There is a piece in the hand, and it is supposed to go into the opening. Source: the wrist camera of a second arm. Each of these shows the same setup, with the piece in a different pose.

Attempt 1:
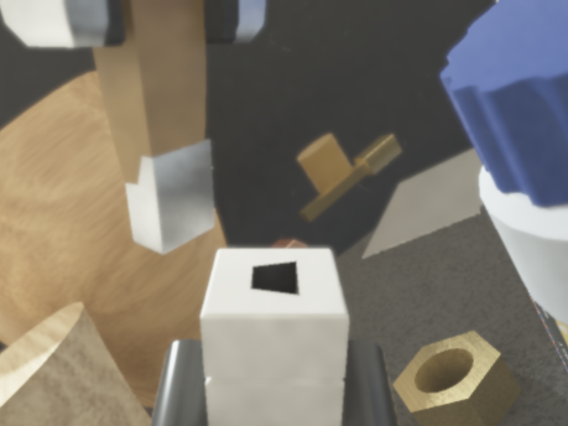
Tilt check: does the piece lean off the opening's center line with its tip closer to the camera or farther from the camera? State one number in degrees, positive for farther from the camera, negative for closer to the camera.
2
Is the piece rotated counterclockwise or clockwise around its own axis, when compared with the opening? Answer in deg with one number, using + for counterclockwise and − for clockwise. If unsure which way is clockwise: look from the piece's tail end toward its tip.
-27
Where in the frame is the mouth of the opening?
(274, 277)

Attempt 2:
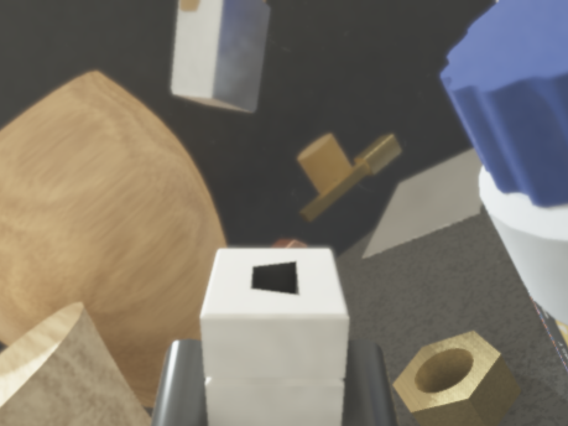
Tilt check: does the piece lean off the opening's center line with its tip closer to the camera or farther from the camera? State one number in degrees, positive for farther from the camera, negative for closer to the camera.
-10
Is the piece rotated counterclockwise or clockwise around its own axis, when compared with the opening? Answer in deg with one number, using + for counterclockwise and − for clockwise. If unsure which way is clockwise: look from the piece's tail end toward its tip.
-22
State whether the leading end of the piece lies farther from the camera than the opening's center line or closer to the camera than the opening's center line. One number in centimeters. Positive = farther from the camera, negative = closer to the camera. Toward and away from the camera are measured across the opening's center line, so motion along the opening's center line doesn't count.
-0.18
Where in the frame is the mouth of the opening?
(274, 277)
